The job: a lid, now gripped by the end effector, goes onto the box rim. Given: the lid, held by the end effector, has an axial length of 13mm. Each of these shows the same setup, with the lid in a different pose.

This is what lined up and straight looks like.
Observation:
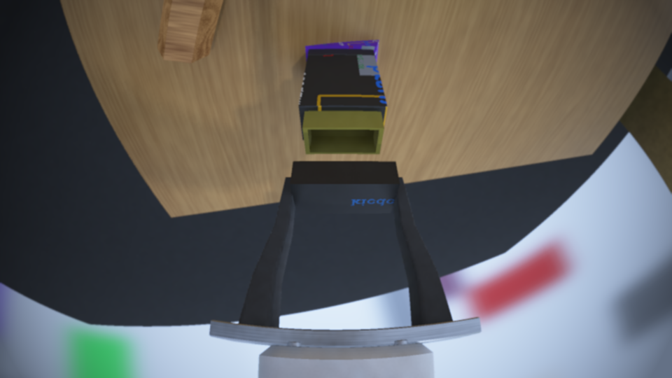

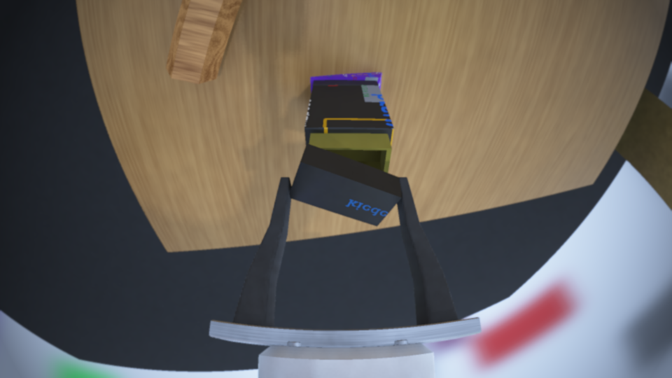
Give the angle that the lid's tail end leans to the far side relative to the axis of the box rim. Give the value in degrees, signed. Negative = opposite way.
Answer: 2

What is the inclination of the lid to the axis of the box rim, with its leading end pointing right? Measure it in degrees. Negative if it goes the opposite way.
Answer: 7

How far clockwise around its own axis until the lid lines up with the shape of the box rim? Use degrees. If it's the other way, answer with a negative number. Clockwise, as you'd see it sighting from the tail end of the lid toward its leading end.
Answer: -20
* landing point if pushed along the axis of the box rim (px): (345, 161)

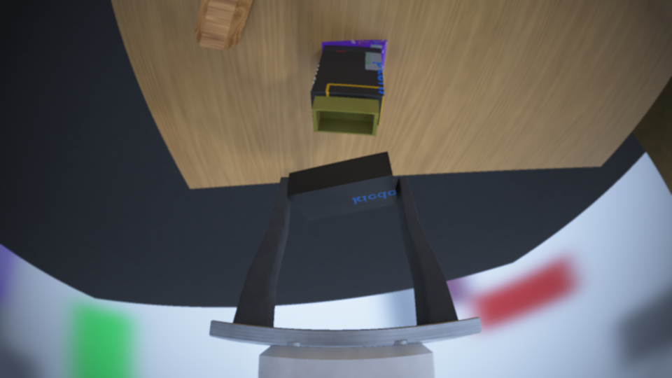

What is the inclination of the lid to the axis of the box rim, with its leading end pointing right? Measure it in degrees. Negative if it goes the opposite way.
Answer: -7

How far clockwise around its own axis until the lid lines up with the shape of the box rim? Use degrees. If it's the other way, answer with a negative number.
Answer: 17
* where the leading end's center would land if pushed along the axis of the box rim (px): (350, 107)

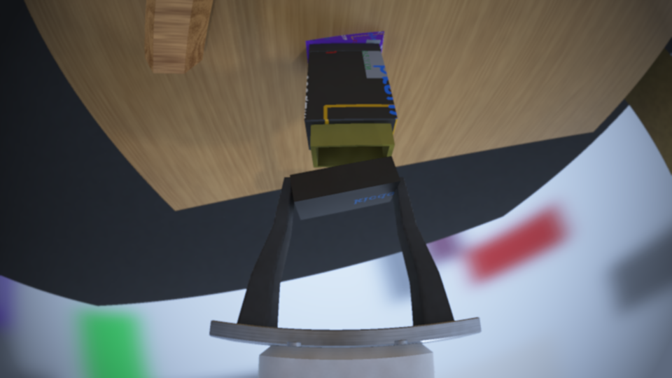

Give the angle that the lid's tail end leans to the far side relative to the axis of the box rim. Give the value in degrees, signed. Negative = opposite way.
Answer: 4

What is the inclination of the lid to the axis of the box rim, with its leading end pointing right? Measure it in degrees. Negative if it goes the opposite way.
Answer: -11

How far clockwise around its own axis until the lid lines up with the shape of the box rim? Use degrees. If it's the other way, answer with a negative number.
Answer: -1
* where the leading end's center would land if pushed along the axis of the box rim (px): (340, 150)

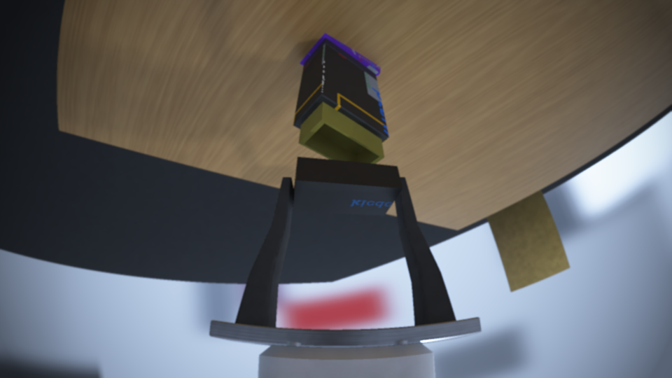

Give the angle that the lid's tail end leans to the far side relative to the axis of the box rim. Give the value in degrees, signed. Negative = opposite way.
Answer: 1

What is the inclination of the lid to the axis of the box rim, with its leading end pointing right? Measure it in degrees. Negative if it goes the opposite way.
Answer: -3

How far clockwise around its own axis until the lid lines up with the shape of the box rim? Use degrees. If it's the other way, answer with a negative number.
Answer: 28
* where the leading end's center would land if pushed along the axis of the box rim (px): (343, 150)

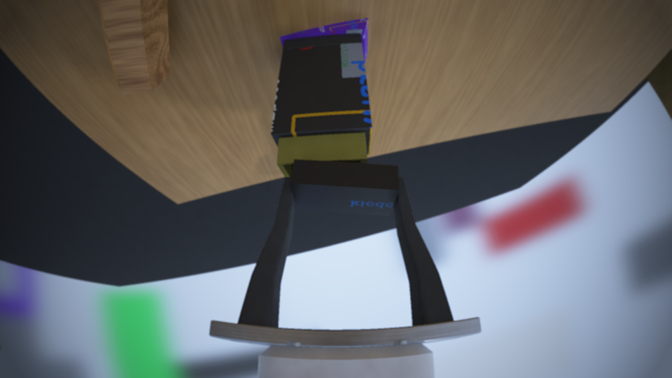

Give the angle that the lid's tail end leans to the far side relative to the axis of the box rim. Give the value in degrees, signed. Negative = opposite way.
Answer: -11

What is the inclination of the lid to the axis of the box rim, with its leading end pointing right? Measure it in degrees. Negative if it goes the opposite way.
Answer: 5

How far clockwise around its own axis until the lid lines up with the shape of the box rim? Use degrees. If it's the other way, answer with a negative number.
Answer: -4
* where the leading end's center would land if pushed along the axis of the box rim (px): (344, 168)

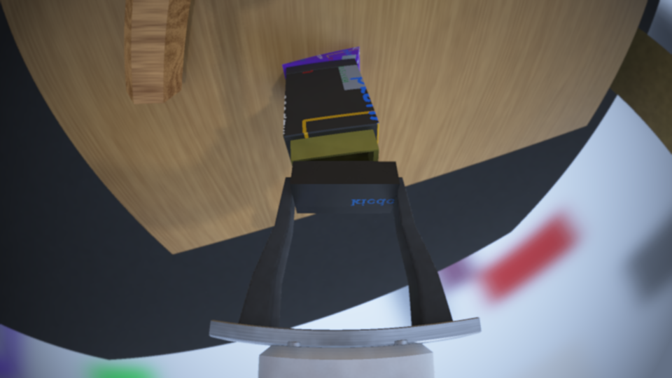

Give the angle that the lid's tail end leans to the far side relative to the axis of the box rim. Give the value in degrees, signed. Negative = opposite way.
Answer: 0

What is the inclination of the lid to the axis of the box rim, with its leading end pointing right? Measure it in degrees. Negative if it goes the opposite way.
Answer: 7

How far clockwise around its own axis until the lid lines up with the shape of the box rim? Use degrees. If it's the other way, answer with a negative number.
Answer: -4
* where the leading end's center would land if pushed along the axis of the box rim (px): (342, 166)

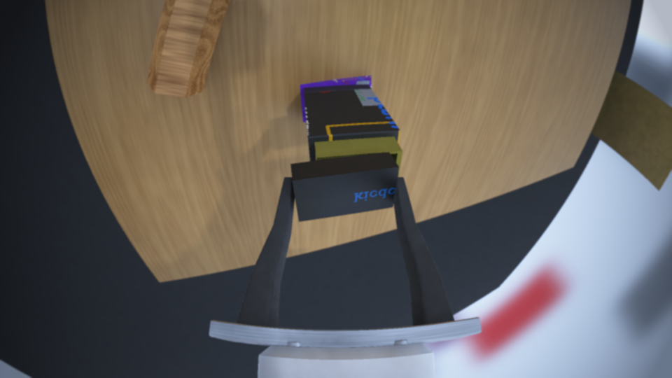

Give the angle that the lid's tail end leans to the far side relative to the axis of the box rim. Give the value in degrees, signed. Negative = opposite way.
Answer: -1

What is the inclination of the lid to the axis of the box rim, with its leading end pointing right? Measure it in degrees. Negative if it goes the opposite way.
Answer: -4

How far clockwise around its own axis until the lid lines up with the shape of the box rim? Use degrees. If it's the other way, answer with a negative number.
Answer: 0
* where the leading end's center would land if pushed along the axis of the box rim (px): (340, 173)
